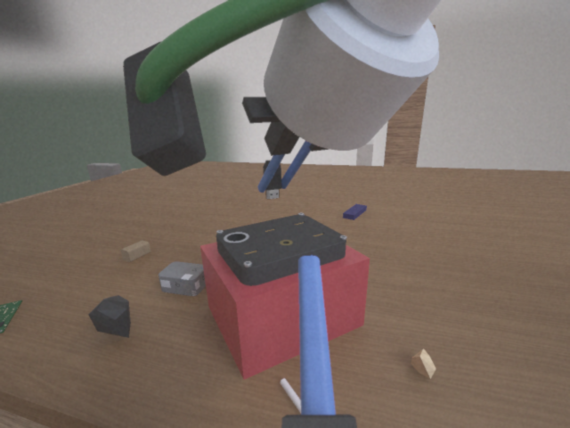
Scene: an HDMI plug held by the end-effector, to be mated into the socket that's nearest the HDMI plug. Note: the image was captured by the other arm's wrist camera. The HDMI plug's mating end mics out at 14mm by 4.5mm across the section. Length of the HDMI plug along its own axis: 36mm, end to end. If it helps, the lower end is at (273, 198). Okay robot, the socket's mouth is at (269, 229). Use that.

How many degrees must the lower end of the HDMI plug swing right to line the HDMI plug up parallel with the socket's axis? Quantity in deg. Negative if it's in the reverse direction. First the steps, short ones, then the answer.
Lower end at (273, 198)
10 mm back along its center line: (272, 188)
If it were straight, that would be at (272, 188)
The difference has a component of 0.0 px right
At about 1.04 px/mm, that's 0.0 / 1.04 = 0.0 mm
Its top leans asin(0.0 / 10) = 0° that way
So: 0
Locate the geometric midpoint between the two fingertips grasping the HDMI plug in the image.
(271, 187)
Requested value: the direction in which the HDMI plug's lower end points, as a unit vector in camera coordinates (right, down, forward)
[0.03, 0.97, 0.26]
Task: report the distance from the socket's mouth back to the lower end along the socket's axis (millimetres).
32.0
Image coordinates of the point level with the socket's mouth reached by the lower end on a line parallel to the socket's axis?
(274, 228)
